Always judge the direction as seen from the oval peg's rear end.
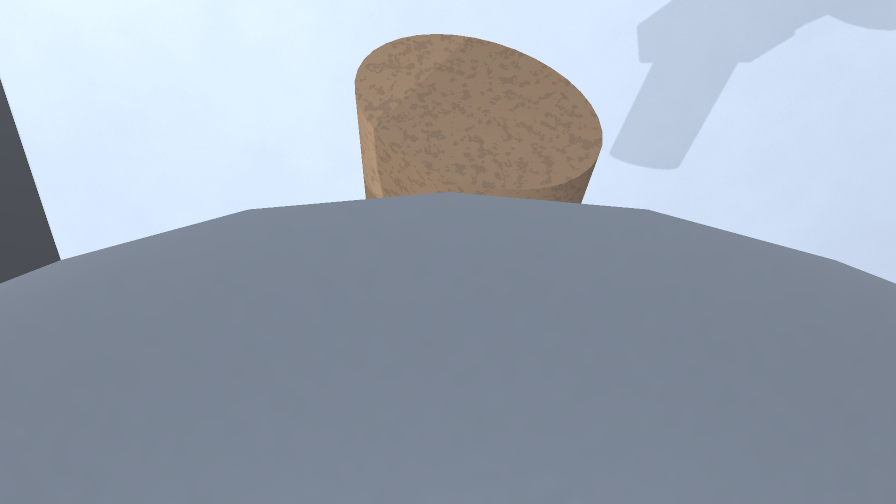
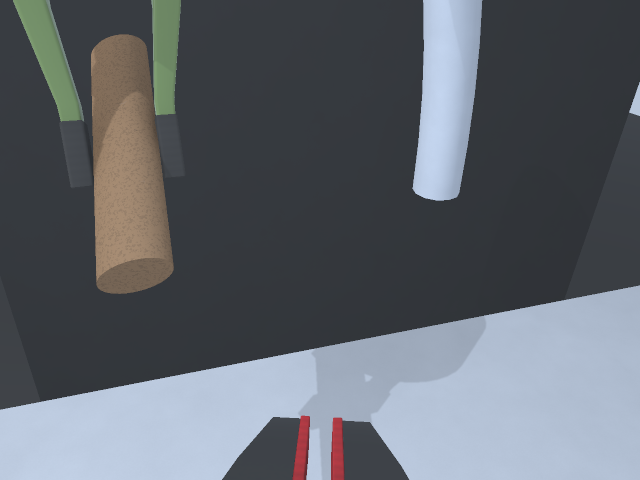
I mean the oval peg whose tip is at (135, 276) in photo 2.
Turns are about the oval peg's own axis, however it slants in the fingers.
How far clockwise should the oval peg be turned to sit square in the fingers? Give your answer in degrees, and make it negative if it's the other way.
-27.6
